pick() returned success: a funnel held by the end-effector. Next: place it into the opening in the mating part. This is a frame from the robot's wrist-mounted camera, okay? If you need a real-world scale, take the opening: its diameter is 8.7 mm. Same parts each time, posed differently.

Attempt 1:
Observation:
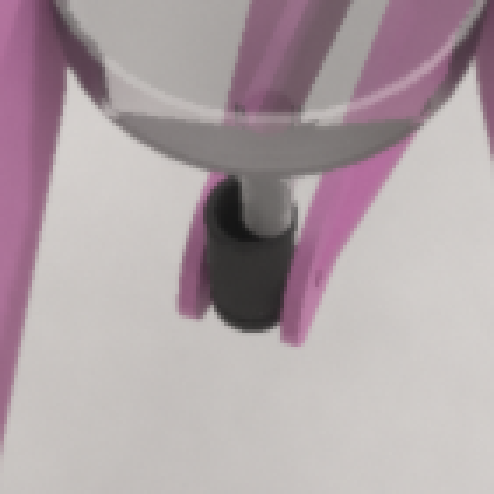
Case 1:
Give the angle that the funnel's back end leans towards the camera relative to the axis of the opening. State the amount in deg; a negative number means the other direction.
2.6
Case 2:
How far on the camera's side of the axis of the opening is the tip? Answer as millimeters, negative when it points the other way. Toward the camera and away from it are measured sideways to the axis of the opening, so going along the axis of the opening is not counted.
0.9
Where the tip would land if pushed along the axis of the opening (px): x=267, y=216
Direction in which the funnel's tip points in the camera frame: [-0.01, 0.55, 0.84]

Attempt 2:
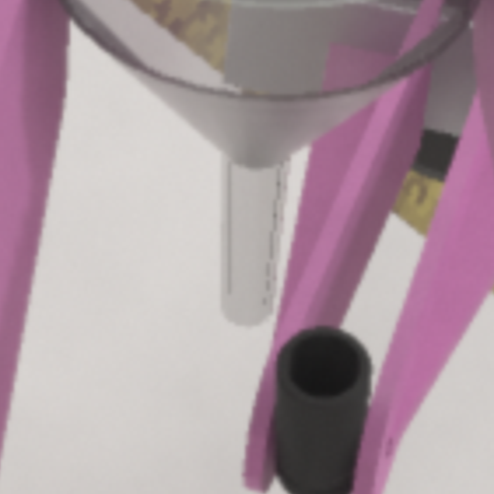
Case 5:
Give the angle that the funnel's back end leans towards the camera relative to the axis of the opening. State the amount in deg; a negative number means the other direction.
-6.2
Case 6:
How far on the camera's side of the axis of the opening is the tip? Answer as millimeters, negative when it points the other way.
-1.8
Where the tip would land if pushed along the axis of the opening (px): x=247, y=351
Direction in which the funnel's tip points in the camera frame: [-0.05, 0.78, 0.62]

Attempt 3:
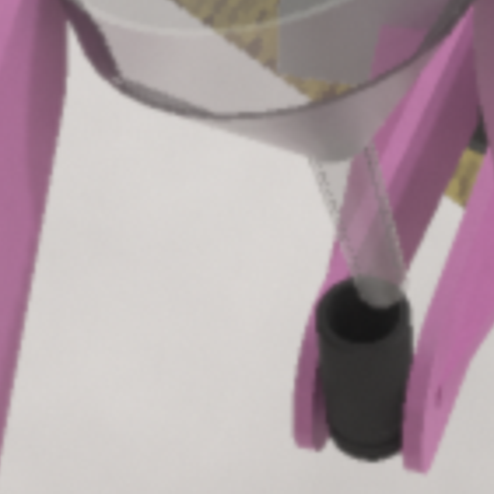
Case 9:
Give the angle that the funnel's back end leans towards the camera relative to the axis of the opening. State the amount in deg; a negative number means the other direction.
-1.8
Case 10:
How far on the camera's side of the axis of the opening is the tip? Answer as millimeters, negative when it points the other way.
-0.1
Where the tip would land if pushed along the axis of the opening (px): x=385, y=310
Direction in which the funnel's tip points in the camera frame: [0.23, 0.73, 0.64]

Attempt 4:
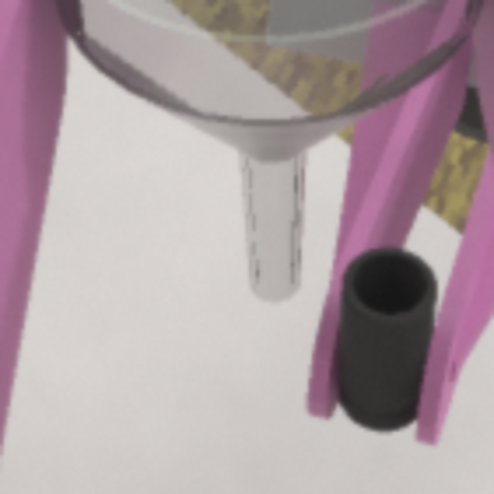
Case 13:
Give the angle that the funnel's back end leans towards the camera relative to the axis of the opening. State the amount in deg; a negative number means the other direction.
0.0
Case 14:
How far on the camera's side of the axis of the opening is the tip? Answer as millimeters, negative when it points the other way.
1.3
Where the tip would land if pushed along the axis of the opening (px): x=274, y=289
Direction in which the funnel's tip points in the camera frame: [0.01, 0.72, 0.69]

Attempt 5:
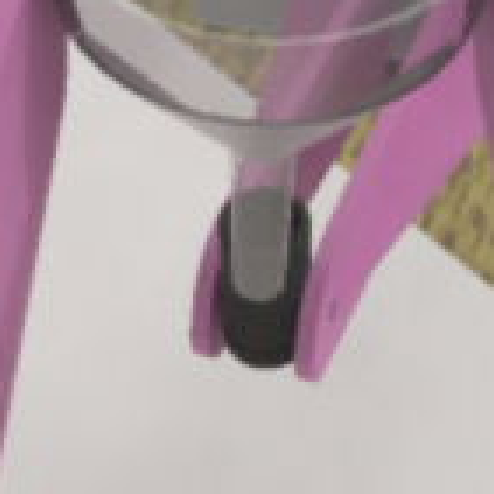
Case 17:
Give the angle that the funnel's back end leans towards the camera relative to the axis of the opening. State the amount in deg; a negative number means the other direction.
1.1
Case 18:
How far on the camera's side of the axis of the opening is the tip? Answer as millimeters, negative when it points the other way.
9.3
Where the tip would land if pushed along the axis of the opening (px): x=258, y=283
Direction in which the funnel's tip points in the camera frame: [-0.03, 0.72, 0.69]
